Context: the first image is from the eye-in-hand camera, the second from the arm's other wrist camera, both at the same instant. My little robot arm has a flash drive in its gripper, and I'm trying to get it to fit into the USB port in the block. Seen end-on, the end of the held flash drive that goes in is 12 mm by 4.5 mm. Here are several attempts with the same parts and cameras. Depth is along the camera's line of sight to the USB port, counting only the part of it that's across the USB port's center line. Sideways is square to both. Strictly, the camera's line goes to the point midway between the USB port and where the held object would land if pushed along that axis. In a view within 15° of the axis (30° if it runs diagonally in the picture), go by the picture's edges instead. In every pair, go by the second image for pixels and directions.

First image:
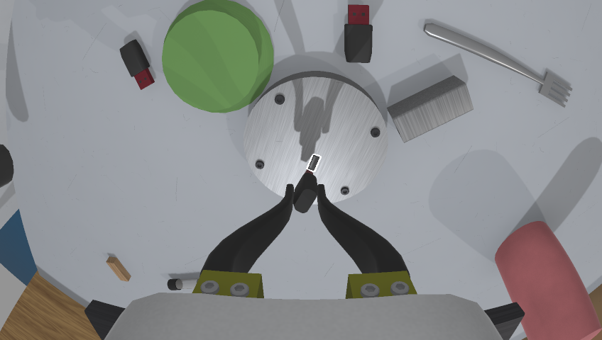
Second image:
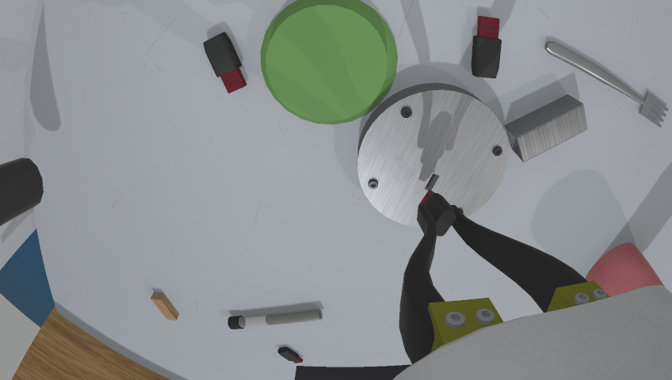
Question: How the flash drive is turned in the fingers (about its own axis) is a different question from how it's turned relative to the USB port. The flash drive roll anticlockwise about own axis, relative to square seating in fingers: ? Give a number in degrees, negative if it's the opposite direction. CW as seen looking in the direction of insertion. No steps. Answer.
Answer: -29

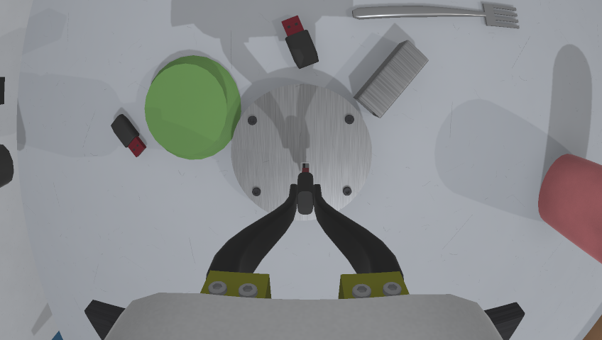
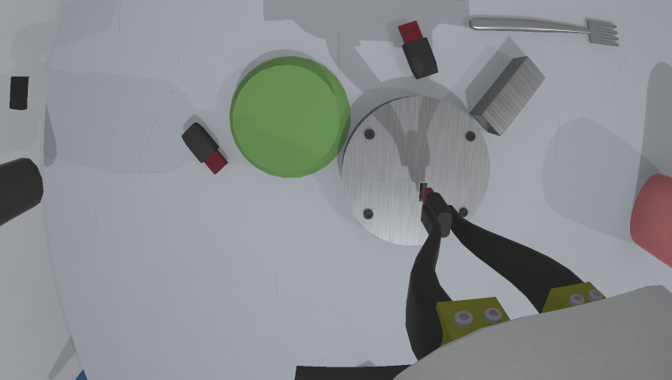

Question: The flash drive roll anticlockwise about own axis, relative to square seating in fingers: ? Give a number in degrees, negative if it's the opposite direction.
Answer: 0

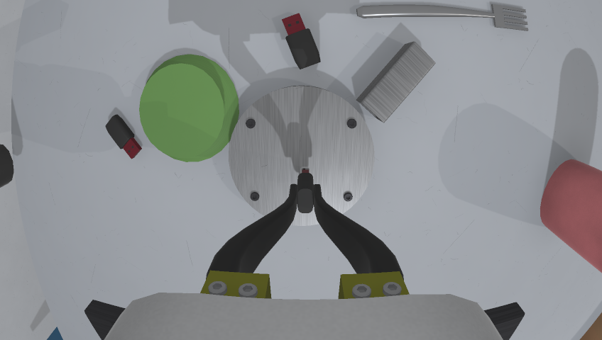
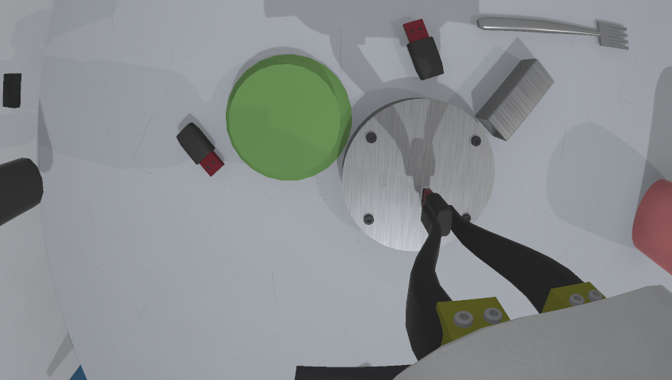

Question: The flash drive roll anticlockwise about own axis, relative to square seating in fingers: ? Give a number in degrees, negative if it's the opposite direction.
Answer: 0

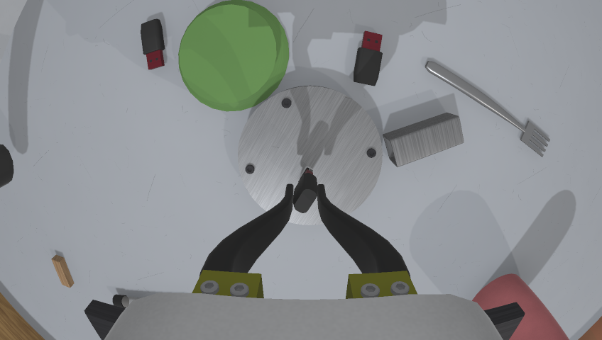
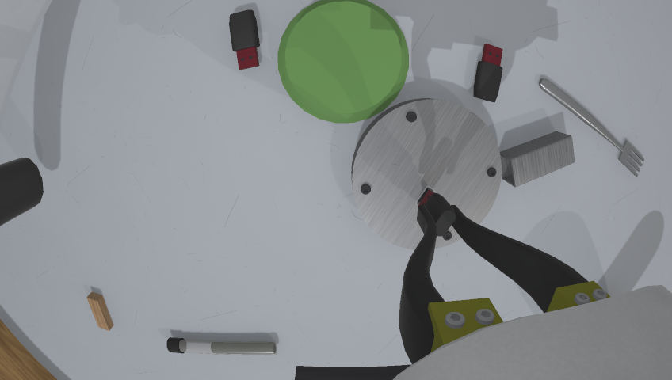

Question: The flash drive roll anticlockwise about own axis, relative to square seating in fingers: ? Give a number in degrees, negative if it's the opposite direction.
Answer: -30

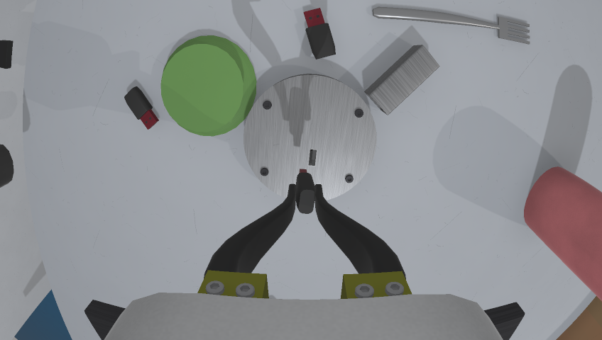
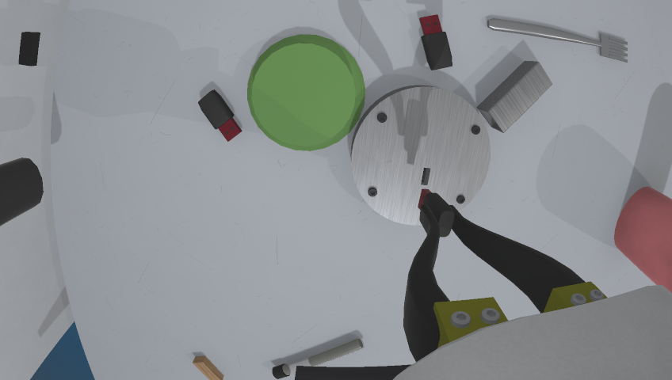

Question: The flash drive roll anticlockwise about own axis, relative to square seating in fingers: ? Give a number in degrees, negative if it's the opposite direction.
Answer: -7
